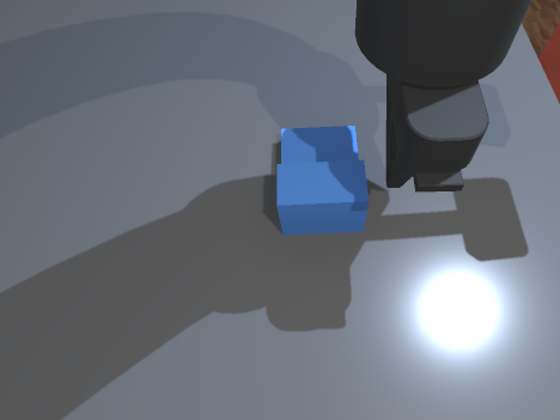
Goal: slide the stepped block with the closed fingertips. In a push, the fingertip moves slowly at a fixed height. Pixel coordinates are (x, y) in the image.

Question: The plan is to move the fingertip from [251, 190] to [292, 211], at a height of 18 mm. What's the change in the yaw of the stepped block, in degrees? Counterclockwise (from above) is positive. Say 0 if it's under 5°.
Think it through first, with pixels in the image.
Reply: In the image, it goes mostly right.
The center of mass is at [321, 183].
The push's line passes below the center of mass.
Pushing right, below the center of mass, turns it counterclockwise.
Answer: 16
